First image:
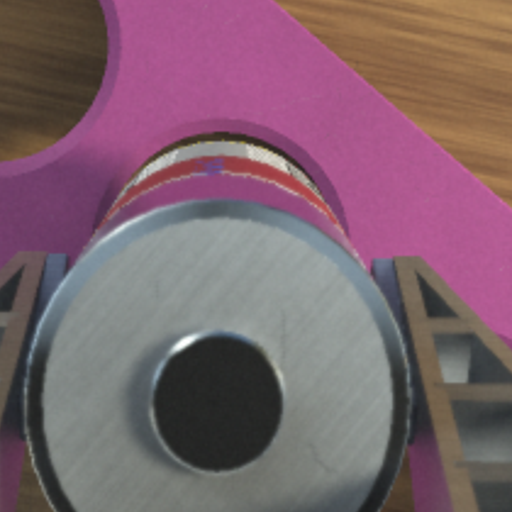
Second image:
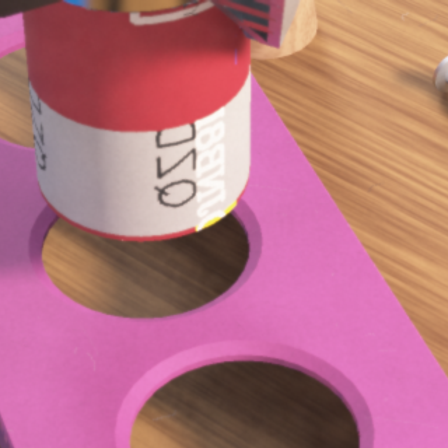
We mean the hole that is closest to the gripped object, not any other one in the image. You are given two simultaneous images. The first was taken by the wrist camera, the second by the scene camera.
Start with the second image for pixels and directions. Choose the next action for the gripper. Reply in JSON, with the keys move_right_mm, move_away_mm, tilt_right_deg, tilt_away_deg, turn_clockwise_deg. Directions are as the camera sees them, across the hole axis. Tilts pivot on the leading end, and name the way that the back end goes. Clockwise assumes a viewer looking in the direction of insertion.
{"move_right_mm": -0.2, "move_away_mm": -0.2, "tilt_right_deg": 0, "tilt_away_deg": 0, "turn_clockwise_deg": 0}
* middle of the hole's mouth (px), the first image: [220, 251]
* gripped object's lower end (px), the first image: [220, 267]
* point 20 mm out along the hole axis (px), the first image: [220, 277]
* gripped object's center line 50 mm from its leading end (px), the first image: [218, 364]
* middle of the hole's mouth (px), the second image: [145, 241]
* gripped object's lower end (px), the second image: [143, 173]
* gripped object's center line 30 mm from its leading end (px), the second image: [136, 11]
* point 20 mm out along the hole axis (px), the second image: [141, 142]
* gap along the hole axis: 13.9 mm
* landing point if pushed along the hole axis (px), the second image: [146, 240]
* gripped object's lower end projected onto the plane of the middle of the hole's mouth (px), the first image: [220, 249]

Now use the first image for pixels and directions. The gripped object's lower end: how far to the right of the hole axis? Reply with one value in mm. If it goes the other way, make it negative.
0.0
